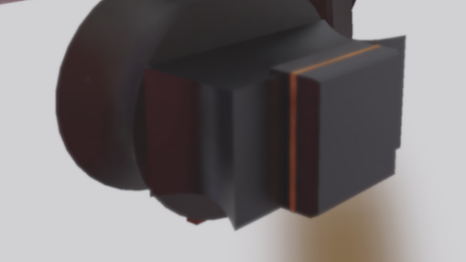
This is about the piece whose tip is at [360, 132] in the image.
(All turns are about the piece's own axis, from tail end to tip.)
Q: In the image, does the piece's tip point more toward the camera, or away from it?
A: Toward
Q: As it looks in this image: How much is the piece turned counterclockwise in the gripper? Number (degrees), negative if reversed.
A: -4.3
